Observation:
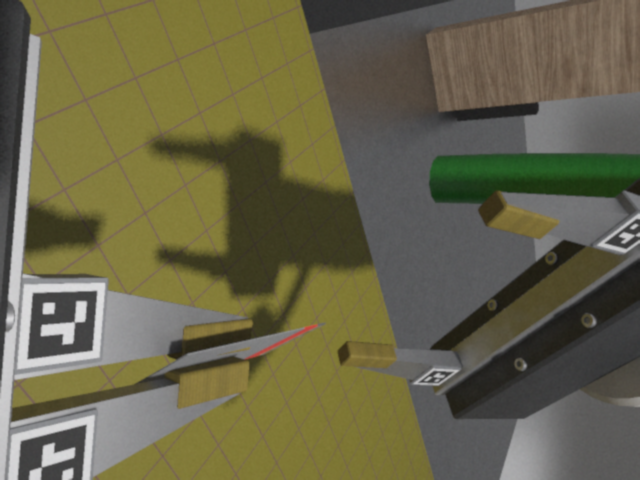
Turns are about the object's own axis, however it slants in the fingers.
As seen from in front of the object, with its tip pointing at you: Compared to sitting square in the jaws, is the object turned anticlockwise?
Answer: No
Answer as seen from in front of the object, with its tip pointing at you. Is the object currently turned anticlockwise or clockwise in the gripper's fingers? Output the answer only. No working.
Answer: Clockwise
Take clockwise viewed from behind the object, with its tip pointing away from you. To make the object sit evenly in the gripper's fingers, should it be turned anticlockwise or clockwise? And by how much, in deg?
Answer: 29.8° clockwise
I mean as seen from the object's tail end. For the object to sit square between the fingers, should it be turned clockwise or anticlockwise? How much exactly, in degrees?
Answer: 29.8° clockwise
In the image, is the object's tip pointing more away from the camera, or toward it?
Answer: Away
